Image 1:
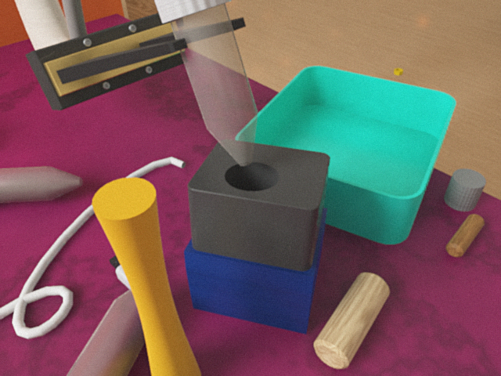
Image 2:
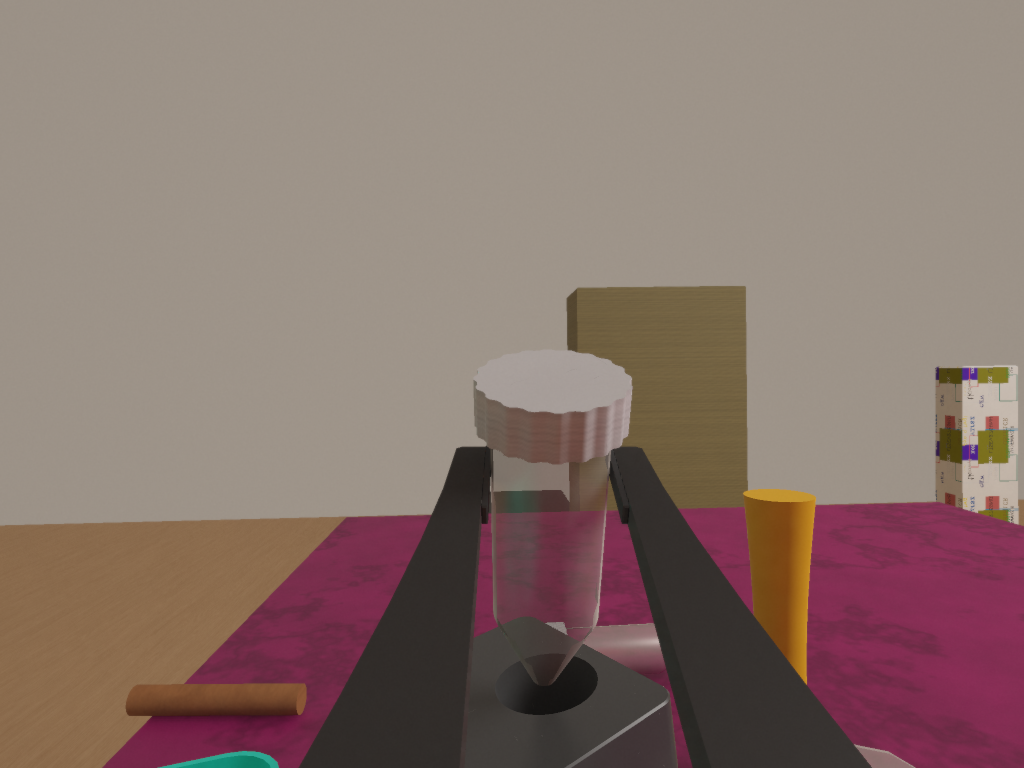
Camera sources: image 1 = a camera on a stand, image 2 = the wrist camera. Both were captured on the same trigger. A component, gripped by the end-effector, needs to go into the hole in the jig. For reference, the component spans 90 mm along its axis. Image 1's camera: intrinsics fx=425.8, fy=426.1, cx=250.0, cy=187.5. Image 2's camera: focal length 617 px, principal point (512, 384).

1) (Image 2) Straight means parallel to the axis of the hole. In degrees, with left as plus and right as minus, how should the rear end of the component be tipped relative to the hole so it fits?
+6.7°
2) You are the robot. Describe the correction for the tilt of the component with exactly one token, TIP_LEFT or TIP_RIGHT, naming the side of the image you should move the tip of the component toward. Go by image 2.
TIP_RIGHT
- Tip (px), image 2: (543, 675)
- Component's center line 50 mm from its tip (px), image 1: (216, 72)
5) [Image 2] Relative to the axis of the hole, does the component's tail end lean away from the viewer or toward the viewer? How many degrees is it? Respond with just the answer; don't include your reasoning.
Toward, 19.0°
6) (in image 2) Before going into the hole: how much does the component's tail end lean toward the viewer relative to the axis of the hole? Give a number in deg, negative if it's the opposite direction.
19.0
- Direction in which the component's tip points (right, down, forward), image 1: [0.29, 0.88, 0.39]
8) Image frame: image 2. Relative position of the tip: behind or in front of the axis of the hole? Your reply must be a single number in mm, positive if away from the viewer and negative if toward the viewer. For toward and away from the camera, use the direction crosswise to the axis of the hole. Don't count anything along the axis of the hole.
-5
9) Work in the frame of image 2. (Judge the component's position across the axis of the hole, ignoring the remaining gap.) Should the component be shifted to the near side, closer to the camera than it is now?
No
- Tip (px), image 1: (246, 163)
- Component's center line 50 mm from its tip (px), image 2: (548, 528)
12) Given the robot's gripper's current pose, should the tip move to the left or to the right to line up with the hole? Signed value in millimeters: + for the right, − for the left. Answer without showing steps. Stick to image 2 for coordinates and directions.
0
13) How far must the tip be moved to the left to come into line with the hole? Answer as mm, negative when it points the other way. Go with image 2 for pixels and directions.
0
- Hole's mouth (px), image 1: (252, 175)
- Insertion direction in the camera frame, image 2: [0.13, 0.99, 0.10]
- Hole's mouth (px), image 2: (546, 681)
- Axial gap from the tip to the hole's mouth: 5 mm
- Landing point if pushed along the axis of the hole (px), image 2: (546, 693)
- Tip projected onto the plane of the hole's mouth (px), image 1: (246, 171)
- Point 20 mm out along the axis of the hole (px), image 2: (537, 615)
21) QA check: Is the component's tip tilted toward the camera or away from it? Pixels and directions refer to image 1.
The tip is tilted 9.8° toward the camera.
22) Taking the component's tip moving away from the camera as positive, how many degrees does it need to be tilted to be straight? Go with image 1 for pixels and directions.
9.8°
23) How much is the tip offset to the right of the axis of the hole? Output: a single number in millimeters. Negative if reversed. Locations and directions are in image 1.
-3
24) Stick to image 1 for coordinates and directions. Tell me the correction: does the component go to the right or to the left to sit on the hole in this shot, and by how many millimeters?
To the right, 3 millimeters
